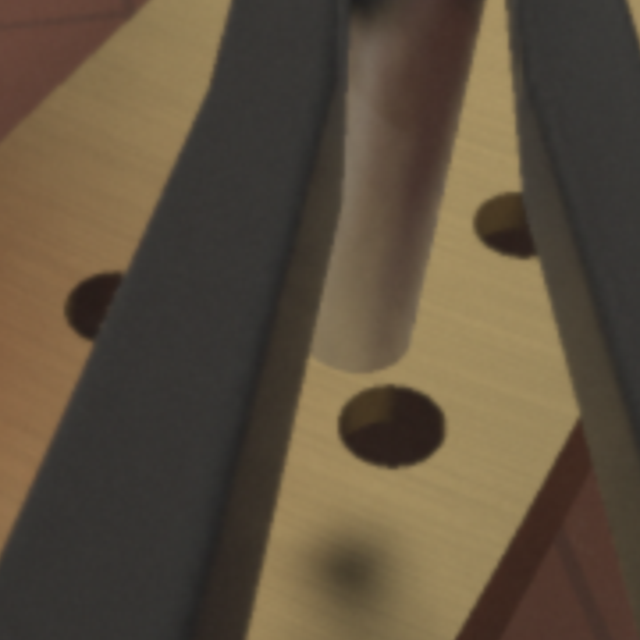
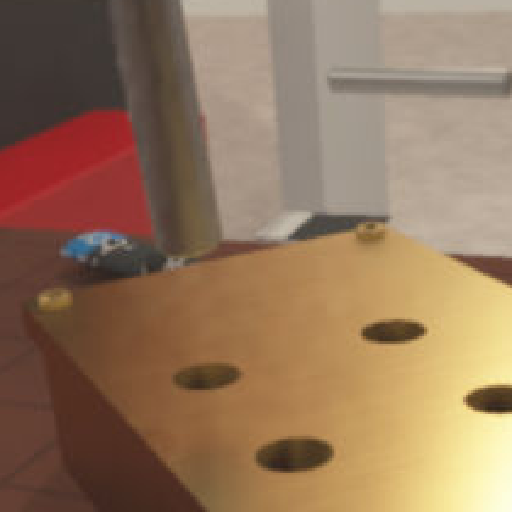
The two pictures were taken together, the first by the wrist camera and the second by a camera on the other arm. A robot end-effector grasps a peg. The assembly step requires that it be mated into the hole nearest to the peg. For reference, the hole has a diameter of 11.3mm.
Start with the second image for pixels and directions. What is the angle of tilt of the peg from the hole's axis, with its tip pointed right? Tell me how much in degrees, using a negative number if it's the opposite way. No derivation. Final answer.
4
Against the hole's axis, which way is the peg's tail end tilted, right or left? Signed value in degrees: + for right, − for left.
-4
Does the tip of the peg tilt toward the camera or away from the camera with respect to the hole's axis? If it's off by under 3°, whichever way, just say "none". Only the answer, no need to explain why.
away
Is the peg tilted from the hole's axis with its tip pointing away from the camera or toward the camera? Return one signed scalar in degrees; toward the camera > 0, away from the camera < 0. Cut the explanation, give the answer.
-4
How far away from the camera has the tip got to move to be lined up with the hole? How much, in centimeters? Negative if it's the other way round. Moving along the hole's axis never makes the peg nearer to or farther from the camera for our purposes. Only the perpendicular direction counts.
-0.63
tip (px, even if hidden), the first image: (352, 336)
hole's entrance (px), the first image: (392, 425)
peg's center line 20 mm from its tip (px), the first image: (381, 186)
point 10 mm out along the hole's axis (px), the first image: (395, 365)
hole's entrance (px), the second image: (207, 376)
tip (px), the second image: (190, 247)
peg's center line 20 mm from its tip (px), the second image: (167, 123)
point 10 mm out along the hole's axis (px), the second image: (200, 317)
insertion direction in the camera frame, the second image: [0.08, 0.88, 0.47]
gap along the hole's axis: 1.96 cm
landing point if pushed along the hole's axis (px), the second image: (203, 362)
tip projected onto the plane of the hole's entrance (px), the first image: (350, 460)
